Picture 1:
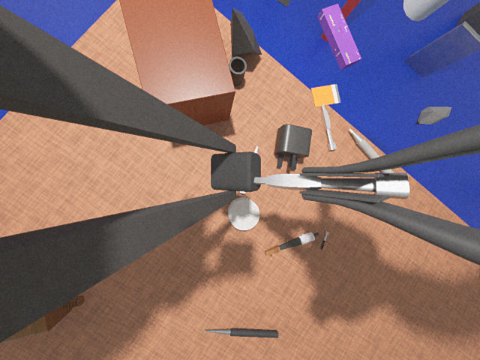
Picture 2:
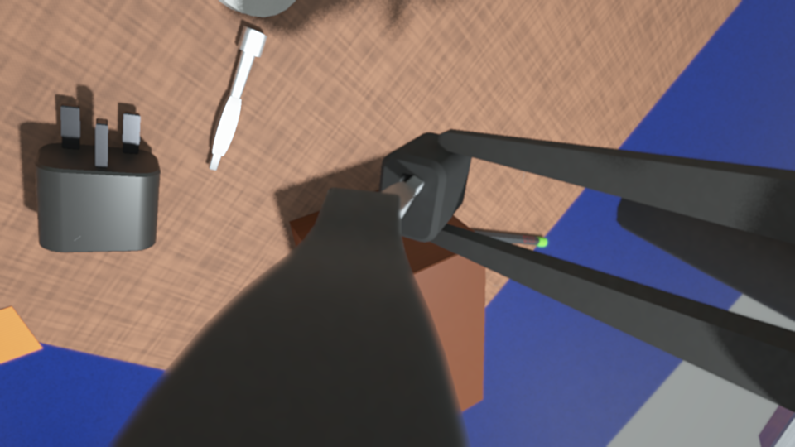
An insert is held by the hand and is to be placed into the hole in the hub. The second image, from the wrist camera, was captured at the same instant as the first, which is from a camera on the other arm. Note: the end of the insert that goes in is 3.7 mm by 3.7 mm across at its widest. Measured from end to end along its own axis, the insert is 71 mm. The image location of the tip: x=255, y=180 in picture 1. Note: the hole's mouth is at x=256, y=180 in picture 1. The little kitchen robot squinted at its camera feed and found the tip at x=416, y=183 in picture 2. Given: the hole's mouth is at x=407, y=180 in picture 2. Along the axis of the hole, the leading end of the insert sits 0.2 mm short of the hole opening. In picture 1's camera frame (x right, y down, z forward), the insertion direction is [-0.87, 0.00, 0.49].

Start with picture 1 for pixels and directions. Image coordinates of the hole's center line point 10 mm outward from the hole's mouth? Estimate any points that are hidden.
x=271, y=181

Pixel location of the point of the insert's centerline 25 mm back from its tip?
x=295, y=182

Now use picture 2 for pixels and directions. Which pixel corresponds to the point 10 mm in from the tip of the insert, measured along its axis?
x=403, y=195

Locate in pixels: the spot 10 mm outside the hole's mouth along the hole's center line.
x=393, y=191

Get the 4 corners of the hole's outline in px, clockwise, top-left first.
x=401, y=172, x=414, y=175, x=412, y=188, x=400, y=185

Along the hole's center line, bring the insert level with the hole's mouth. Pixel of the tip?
x=416, y=183

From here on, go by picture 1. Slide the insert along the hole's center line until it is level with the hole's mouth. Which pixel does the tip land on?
x=255, y=180

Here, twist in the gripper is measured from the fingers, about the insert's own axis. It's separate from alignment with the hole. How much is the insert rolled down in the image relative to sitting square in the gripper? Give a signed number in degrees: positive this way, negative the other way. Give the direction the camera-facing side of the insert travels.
-21.0

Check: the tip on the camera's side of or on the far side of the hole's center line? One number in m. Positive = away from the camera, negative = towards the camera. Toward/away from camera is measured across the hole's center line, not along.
-0.0028

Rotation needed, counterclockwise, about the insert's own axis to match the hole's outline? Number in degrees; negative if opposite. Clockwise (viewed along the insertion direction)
21.0

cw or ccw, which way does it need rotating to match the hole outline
ccw

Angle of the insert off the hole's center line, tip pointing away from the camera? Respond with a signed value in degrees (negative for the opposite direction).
2.3
